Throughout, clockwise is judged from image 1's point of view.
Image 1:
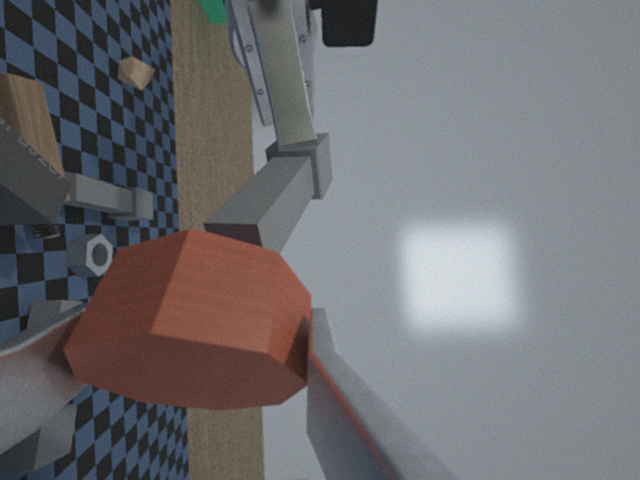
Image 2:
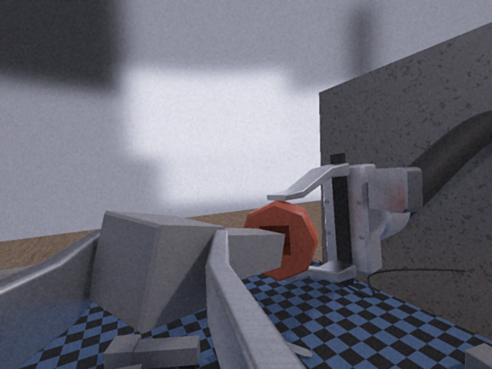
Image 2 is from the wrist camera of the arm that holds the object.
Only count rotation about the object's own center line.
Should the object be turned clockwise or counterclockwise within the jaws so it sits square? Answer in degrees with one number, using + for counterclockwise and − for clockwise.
-10
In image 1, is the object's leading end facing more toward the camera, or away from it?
toward
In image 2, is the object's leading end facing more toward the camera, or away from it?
away
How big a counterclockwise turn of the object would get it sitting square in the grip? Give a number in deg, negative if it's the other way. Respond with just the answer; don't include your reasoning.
-10
